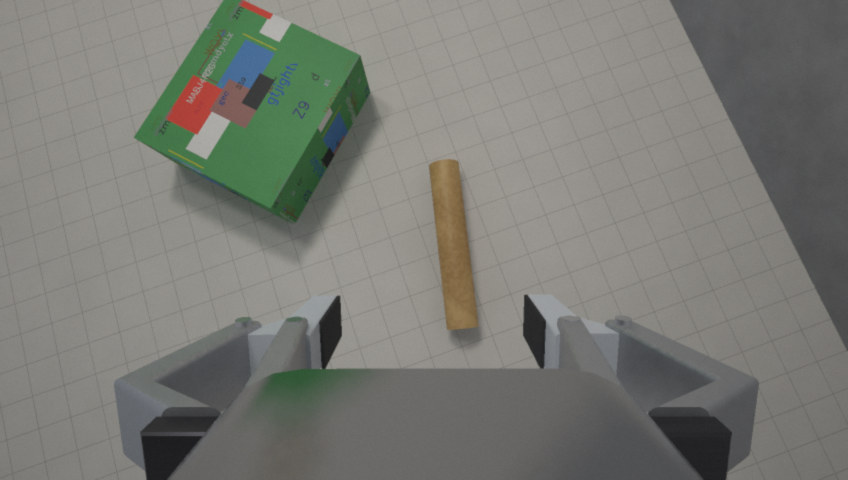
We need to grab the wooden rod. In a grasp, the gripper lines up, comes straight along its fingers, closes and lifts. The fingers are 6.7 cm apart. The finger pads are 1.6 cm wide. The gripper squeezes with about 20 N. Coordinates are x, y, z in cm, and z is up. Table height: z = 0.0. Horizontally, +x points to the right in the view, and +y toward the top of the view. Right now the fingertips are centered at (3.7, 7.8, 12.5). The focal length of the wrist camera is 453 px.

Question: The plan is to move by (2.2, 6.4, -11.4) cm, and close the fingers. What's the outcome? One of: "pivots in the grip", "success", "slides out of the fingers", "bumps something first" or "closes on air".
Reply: success

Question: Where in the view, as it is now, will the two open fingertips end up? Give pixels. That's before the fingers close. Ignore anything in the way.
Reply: (413, 216) and (518, 215)

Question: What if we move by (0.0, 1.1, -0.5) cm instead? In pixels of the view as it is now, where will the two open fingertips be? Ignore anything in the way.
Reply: (345, 287) and (519, 286)

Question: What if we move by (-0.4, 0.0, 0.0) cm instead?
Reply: (331, 316) and (512, 315)

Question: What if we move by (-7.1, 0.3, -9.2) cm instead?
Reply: (250, 311) and (366, 310)

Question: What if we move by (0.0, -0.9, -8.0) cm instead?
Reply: (370, 332) and (494, 332)
